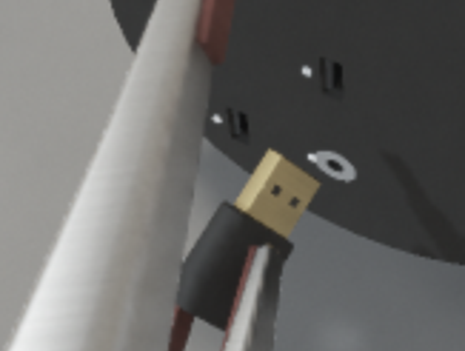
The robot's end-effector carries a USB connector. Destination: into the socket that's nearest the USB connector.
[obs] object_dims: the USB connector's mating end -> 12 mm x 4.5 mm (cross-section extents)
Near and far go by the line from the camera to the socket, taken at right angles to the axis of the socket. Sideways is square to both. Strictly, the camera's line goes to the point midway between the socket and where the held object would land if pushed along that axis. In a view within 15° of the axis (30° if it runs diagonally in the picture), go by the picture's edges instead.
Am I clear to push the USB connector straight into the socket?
Not yet. Tilt the USB connector's rear end 25 degrees toward the camera, pivoting on its tip. Twist it 32 degrees clockwise, as seen from its rear end. Move the USB connector 2.4 mm left and 6.8 mm toward the camera. Then slide it straight in.
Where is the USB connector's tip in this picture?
(295, 165)
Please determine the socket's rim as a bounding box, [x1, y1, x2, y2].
[319, 56, 343, 102]
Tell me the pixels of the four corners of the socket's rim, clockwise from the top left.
(319, 56), (342, 64), (343, 102), (321, 93)
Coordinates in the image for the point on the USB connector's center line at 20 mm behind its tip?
(235, 262)
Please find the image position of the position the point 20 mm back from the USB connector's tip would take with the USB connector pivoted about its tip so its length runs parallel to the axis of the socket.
(242, 257)
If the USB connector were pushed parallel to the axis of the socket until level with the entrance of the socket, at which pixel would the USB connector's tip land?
(332, 101)
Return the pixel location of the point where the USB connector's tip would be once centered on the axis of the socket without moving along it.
(293, 144)
